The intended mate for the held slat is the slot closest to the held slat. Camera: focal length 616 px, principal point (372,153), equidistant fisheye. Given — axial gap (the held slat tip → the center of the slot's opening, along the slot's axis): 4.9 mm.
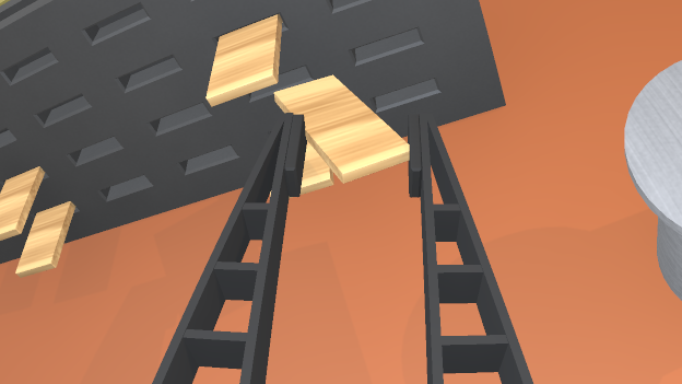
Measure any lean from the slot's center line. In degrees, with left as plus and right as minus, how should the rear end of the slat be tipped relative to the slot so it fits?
+22°
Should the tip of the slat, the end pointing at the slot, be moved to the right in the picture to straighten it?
Yes
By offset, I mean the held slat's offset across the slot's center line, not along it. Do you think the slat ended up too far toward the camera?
Yes
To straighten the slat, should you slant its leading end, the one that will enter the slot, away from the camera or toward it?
toward
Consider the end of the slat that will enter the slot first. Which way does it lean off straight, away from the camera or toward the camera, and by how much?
Away from the camera, 12°
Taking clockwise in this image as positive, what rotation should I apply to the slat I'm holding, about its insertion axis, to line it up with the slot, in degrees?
-18°
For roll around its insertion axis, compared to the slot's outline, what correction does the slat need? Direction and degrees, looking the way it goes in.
Counterclockwise 18°
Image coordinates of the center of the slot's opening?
(277,83)
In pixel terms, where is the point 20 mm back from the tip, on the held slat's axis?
(338,123)
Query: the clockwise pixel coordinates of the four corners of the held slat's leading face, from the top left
(273,91), (332,74), (333,83), (274,101)
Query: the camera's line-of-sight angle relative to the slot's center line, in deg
36
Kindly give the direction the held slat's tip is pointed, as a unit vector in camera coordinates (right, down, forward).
[-0.47, -0.48, 0.75]
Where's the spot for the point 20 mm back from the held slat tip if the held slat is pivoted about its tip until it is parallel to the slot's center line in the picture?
(303,140)
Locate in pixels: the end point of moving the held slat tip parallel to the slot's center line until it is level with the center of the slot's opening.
(304,76)
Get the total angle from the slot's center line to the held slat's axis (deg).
25
